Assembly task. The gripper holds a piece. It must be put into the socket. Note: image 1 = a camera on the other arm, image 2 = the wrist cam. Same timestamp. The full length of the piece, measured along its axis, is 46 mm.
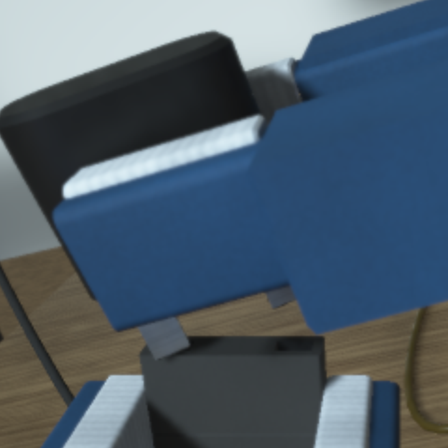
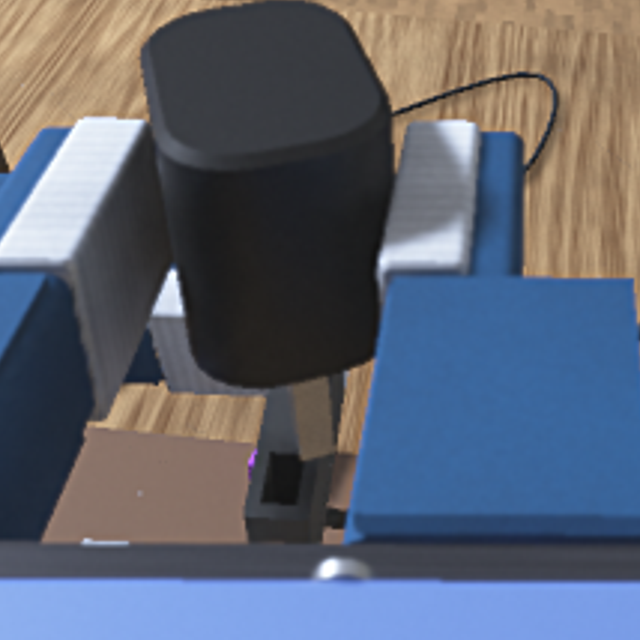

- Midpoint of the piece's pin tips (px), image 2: (296, 381)
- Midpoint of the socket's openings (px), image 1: (233, 345)

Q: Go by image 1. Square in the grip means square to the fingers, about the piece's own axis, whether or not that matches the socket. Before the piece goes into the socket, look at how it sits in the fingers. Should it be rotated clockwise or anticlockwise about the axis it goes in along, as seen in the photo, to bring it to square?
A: It should be rotated clockwise.

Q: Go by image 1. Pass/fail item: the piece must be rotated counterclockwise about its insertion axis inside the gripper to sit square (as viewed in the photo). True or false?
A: False

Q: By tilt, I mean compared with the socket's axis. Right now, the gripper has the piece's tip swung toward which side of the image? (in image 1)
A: Right

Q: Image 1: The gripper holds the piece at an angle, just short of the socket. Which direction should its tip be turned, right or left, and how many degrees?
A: Left, 17 degrees
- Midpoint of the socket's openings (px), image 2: (297, 399)

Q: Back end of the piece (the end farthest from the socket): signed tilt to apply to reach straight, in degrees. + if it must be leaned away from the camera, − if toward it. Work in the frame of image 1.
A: 2°

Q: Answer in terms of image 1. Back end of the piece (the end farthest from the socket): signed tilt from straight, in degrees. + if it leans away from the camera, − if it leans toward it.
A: -2°
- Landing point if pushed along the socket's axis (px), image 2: (297, 398)
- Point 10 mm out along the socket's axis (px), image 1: (228, 294)
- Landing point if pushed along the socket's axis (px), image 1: (232, 345)
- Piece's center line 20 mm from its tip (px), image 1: (184, 225)

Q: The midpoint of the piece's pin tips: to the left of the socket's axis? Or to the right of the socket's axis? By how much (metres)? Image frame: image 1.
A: 0.0002 m left

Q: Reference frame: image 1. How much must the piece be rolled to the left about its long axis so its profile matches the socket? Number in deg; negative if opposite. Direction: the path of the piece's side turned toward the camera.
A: +21

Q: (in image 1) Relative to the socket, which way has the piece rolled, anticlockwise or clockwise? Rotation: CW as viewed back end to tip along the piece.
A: Anticlockwise
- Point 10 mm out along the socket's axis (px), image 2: (294, 358)
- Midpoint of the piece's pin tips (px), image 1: (230, 324)
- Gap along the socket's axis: 0.0042 m
